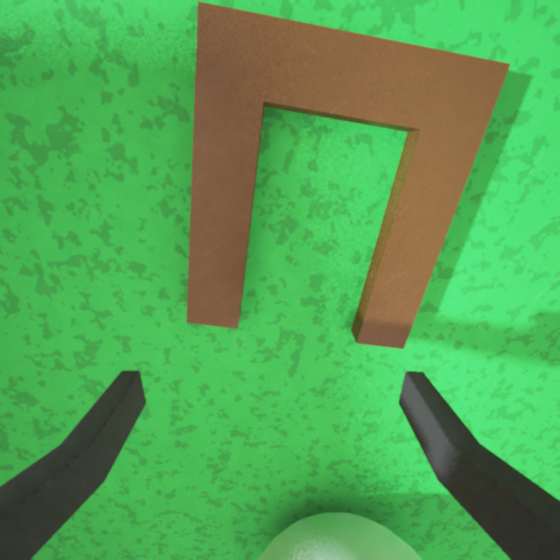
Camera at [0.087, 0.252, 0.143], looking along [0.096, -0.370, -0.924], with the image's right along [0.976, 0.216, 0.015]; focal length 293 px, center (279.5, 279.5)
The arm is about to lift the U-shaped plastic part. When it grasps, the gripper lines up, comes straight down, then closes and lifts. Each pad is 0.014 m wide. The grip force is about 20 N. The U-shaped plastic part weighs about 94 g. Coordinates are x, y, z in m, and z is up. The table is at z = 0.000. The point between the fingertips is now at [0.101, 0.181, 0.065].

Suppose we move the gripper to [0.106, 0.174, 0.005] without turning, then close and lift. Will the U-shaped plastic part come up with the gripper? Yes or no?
No
